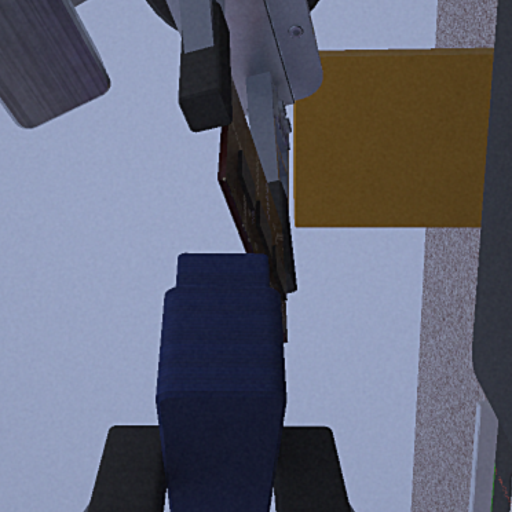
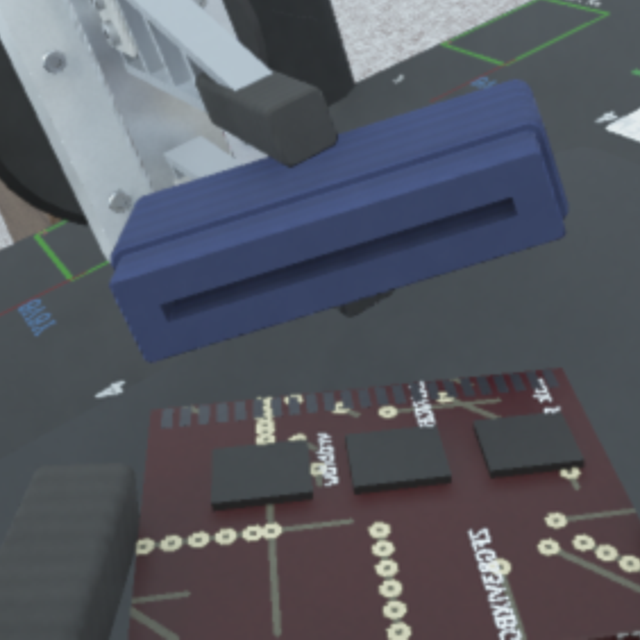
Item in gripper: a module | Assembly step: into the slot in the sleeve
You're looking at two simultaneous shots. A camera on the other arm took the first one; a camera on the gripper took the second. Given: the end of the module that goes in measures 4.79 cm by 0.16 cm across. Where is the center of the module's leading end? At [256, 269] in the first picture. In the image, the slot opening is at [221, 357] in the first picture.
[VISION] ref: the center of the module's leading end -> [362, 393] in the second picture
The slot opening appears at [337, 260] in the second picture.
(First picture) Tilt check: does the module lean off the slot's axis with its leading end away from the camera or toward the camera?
Toward

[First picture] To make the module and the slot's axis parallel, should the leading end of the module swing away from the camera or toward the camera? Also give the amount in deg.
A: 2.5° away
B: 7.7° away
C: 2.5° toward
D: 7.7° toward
B

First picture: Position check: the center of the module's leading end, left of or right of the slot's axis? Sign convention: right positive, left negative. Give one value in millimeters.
6.7

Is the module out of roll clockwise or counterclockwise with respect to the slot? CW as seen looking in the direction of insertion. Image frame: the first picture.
Clockwise

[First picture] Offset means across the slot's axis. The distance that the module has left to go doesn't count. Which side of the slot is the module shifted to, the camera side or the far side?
The far side, 1.8 mm.

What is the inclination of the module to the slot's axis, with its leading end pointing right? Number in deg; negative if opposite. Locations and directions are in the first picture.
-1.3

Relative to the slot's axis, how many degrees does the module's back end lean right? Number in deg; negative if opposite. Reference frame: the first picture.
1.3
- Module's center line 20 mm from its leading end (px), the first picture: [255, 207]
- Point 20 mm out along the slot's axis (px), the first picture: [223, 269]
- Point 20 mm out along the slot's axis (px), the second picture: [330, 343]
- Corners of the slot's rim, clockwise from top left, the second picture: [159, 304], [512, 196], [518, 215], [167, 322]
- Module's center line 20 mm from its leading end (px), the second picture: [386, 506]
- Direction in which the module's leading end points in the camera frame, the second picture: [-0.18, -0.32, 0.93]
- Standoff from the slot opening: 21.3 mm
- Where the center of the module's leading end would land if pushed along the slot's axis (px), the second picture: [365, 299]
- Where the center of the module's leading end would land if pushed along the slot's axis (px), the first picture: [259, 362]
